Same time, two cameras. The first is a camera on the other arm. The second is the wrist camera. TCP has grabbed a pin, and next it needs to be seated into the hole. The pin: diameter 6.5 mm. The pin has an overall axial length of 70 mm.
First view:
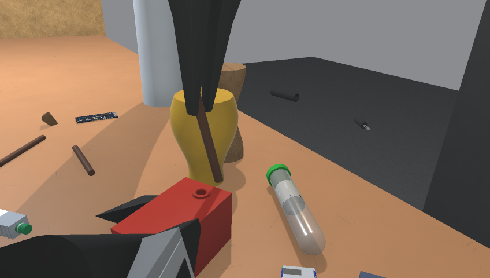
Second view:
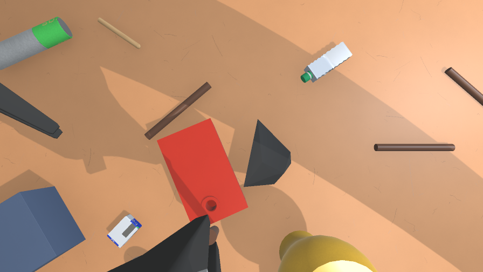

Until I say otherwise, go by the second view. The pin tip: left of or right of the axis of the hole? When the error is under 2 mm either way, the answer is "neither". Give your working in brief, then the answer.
Leading end at [214, 230], hole at [210, 205]
Gap along the axis ≈ 2.4 mm
Pushed straight in, it lands at [214, 229]
Its miss has a component of 4.3 px right
Scale that way ≈ 1.43 px/mm
Offset = 4.3 / 1.43 = 3.0 mm
Final answer: Right
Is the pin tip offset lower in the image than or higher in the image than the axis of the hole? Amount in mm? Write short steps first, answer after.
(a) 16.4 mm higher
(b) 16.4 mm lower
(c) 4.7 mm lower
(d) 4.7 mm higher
Leading end at [214, 230], hole at [210, 205]
Gap along the axis ≈ 2.4 mm
Pushed straight in, it lands at [214, 229]
Its miss has a component of 23.9 px down in the image
Scale that way ≈ 1.46 px/mm
Offset = 23.9 / 1.46 = 16.4 mm
Final answer: b
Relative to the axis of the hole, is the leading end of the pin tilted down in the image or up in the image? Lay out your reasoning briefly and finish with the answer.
Leading end at [214, 230]
50 mm back along its center line: [211, 234]
If it were straight, that would be at [208, 259]
The difference has a component of 23.6 px up in the image
At about 2.05 px/mm, that's 23.6 / 2.05 = 11.5 mm
Its tail end leans asin(11.5 / 50) = 13° that way, so its leading end points down in the image
Final answer: Down
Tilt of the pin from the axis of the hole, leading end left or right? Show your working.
Leading end at [214, 230]
50 mm back along its center line: [211, 234]
If it were straight, that would be at [208, 259]
The difference has a component of 2.7 px right
At about 2.0 px/mm, that's 2.7 / 2.0 = 1.4 mm
Its tail end leans asin(1.4 / 50) = 2° that way, so its leading end points left
Final answer: Left
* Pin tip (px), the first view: [218, 180]
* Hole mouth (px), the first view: [201, 191]
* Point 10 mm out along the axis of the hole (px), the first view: [201, 179]
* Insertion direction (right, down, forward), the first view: [-0.03, 0.91, 0.41]
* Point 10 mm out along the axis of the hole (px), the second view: [209, 208]
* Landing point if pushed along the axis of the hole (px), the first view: [218, 182]
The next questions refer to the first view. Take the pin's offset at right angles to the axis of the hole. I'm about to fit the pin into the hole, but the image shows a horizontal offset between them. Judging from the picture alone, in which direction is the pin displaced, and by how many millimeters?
Right, 12.5 mm.
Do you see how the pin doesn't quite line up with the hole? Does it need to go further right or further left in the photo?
It needs to go further left.
